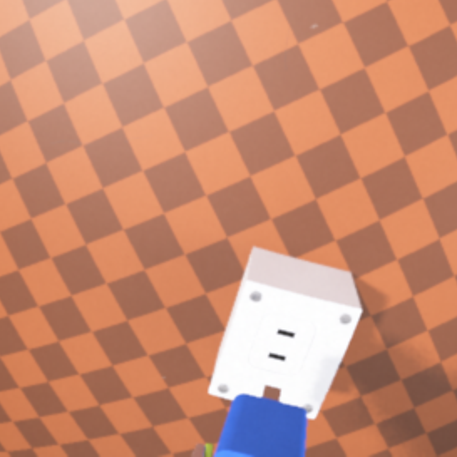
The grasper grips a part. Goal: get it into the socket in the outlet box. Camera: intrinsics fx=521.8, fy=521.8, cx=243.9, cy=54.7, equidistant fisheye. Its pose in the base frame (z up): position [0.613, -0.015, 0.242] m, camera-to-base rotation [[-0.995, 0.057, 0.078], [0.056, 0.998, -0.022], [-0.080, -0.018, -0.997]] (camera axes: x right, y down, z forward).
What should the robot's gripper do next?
Tilt the part's back end 4 deg to the right and 4 deg further from the camera, pivoting on its leading end. Turn it 3 deg clockwise, as seen from its back end. Move the part 4.1 mm to the right and 2.4 mm further from the camera. Then slide it straight in.
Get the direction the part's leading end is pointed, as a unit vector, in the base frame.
[-0.06, 0.08, -1.00]
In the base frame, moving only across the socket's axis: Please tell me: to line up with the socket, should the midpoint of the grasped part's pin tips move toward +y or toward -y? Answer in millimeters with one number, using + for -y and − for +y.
-2.7
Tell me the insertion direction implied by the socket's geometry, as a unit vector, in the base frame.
[0.00, 0.00, -1.00]
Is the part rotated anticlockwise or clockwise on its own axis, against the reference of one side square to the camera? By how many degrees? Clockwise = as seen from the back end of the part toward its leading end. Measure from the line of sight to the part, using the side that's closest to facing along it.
clockwise, 6 deg
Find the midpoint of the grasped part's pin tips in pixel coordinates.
[268, 401]
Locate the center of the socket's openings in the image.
[281, 345]
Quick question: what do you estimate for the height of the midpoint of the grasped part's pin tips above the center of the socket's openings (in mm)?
44.7 mm
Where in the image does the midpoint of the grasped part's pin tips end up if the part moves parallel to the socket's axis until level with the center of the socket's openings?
[272, 340]
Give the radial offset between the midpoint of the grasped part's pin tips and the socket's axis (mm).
4.7 mm
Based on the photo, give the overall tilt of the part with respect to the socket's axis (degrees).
6 deg
